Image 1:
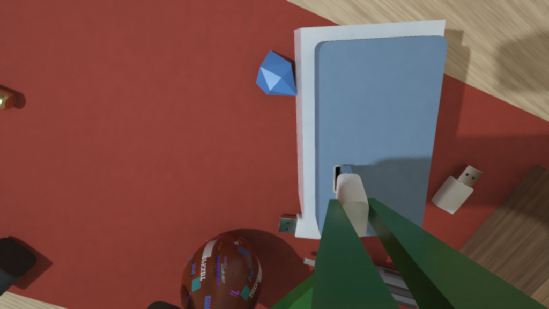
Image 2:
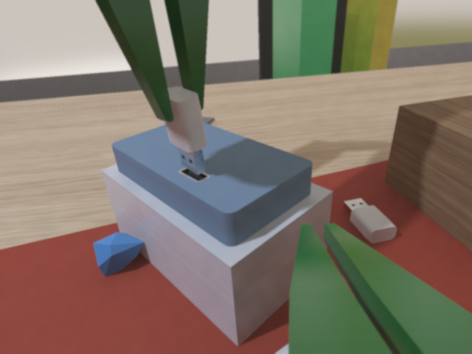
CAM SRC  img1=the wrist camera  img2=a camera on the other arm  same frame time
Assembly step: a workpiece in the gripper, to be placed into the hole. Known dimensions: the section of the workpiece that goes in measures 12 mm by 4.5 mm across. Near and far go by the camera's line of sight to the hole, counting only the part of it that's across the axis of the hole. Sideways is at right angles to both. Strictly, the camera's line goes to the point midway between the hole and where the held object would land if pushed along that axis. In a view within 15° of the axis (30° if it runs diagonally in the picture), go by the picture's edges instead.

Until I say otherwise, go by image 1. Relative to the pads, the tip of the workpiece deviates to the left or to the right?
right
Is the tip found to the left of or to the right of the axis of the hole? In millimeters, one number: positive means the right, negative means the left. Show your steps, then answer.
Tip at x=344, y=177, hole at x=340, y=178
Gap along the axis ≈ 1.7 mm
Pushed straight in, it lands at x=343, y=175
Its miss has a component of 4.4 px to the right
Scale that way ≈ 2.15 px/mm
Offset = 4.4 / 2.15 = 2.0 mm
=> 2.0
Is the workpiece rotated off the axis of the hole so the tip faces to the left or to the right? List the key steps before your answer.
Tip at x=344, y=177
30 mm back along its center line: x=353, y=214
If it were straight, that would be at x=362, y=211
The difference has a component of 9.4 px to the left
At about 2.71 px/mm, that's 9.4 / 2.71 = 3.5 mm
Its tail end leans asin(3.5 / 30) = 7° that way, so its tip points to the right
=> right
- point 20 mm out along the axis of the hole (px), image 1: x=350, y=199
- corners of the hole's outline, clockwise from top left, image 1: x=335, y=166, x=346, y=166, x=345, y=190, x=334, y=191
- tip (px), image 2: x=193, y=167
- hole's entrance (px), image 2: x=194, y=173
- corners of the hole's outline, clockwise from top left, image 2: x=180, y=171, x=190, y=167, x=208, y=176, x=198, y=181
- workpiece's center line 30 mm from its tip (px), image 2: x=179, y=102
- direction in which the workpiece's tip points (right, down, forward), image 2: [0.10, 0.80, 0.59]
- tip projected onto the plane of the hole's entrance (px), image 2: x=194, y=171
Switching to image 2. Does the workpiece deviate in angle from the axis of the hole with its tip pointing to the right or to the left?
right
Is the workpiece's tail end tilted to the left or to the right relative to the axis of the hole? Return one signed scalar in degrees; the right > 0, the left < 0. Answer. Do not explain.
-4
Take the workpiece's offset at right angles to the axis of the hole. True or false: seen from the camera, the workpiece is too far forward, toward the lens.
False
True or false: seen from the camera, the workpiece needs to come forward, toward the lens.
True
